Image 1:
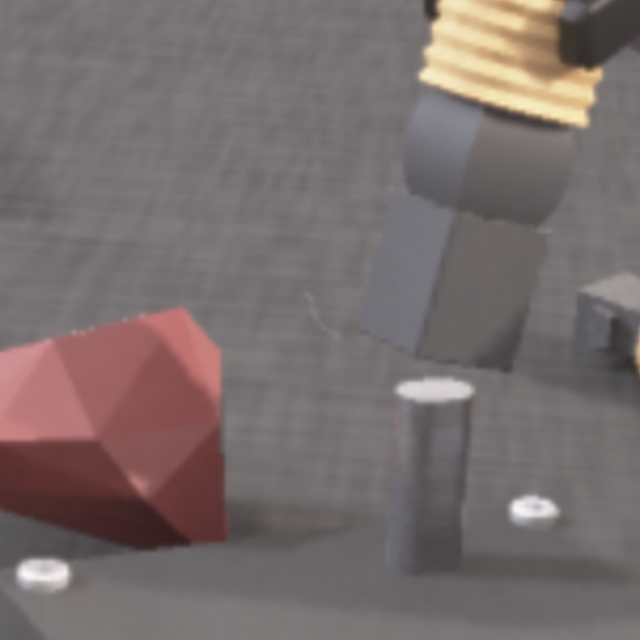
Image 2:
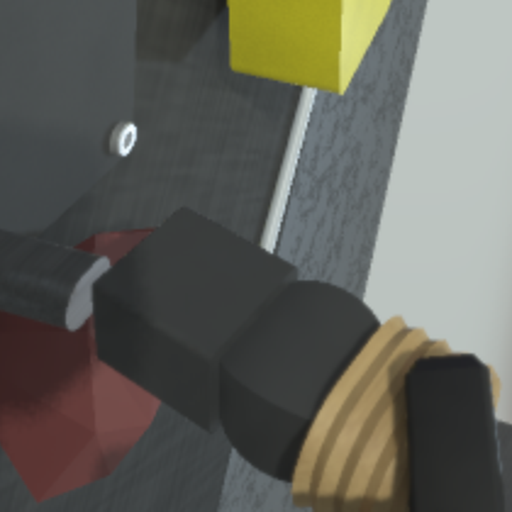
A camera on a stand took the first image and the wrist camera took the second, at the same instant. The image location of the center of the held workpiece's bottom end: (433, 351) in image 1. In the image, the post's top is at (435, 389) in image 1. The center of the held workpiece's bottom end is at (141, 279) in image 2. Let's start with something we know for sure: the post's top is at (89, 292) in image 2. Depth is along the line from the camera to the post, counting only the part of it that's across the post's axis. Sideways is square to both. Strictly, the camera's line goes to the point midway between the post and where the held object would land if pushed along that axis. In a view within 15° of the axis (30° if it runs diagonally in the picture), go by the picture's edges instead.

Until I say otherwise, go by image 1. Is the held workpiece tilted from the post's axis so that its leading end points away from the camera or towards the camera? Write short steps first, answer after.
If it were straight, the held workpiece would be seen about 71° from end-on
It's seen about 82° from end-on
Its rear end leans 82 - 71 = 11° away from the camera, so its leading end points towards the camera
Final answer: towards

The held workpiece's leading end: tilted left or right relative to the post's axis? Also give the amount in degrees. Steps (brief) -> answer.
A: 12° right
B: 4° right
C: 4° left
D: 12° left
Leading end at (433, 351)
30 mm back along its center line: (497, 122)
If it were straight, that would be at (449, 120)
The difference has a component of 48.0 px right
At about 8.03 px/mm, that's 48.0 / 8.03 = 6.0 mm
Its rear end leans asin(6.0 / 30) = 12° that way, so its leading end points left
Final answer: D

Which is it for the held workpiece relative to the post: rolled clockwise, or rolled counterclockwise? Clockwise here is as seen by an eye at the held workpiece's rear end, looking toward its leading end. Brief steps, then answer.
Across its leading end, its midline runs from (383, 343) to (481, 358)
Matched to the post, that would run from (377, 340) to (487, 362)
So it's rolled about 10° counterclockwise
Final answer: counterclockwise

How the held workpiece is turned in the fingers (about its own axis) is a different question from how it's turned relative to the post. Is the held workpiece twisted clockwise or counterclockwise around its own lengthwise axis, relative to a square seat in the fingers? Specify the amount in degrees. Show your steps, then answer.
Across its leading end, its midline runs from (383, 343) to (481, 358)
Square in the fingers, that would run from (396, 348) to (468, 353)
So it's rolled about 17° clockwise
Final answer: 17° clockwise

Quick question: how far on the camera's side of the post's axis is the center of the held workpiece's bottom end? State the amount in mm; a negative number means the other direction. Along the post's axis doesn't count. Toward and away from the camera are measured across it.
3.1

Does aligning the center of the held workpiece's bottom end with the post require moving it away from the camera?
yes
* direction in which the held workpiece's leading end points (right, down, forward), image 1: [-0.28, 0.92, 0.26]
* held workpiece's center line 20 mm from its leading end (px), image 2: (264, 353)
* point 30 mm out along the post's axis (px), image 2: (307, 353)
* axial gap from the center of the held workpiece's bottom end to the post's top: 6.3 mm
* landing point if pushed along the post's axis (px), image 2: (97, 267)
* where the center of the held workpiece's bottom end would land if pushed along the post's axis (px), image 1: (429, 397)
